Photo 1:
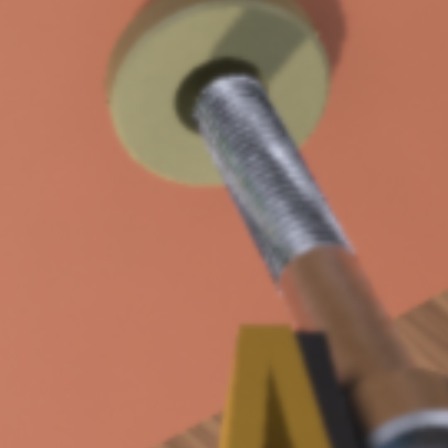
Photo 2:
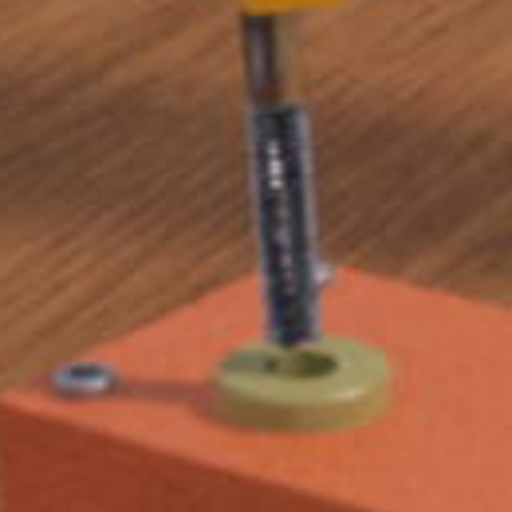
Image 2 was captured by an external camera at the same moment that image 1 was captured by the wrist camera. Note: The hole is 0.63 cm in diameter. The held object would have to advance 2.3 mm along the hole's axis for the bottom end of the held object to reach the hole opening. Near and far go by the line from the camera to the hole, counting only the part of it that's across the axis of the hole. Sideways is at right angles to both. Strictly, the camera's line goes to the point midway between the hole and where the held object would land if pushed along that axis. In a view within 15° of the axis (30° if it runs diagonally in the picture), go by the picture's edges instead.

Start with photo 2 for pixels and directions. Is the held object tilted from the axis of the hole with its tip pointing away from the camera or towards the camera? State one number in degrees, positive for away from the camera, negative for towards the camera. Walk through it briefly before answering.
If it were straight, the held object would be seen about 68° from end-on
It's seen about 72° from end-on
Its rear end leans 72 - 68 = 4° away from the camera, so its tip points towards the camera
Answer: -4

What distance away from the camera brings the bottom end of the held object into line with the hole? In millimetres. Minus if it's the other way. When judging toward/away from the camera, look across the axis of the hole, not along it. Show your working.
Photo 2: tip at (292, 340), hole at (301, 365)
Photo 1: tip at (229, 106), hole at (221, 98)
Let g be the gap along the axis, d the offset away from photo 2's camera, and s the offset to the right in photo 2
s ≈ -0.7 mm
In photo 2 it looks 2.0 mm out along the axis: 0.93 g + 0.38 d = 2.0
In photo 1 it looks 0.3 mm across the axis (right is positive): 0.8 d - 0.61 s = 0.3
Solving: g = 2.2 mm, d = -0.2 mm
Answer: 0.2

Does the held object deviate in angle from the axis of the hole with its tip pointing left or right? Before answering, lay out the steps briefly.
Tip at (292, 340)
20 mm back along its center line: (276, 102)
If it were straight, that would be at (285, 106)
The difference has a component of 9.1 px left
At about 12.52 px/mm, that's 9.1 / 12.52 = 0.7 mm
Its rear end leans asin(0.7 / 20) = 2° that way, so its tip points right
Answer: Right

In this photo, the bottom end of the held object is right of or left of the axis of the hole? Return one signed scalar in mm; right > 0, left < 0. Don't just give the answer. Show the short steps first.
Tip at (292, 340), hole at (301, 365)
Gap along the axis ≈ 2.3 mm
Pushed straight in, it lands at (293, 366)
Its miss has a component of 8.2 px left
Scale that way ≈ 12.15 px/mm
Offset = 8.2 / 12.15 = 0.7 mm
Answer: -0.7

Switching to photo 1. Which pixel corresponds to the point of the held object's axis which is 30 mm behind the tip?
(372, 379)

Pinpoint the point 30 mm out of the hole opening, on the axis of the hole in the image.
(321, 373)

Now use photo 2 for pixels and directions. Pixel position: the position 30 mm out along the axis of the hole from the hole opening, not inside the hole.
(291, 11)

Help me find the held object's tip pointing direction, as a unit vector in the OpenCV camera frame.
[0.08, 0.90, 0.43]

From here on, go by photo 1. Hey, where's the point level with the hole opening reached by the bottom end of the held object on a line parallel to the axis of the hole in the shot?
(223, 89)
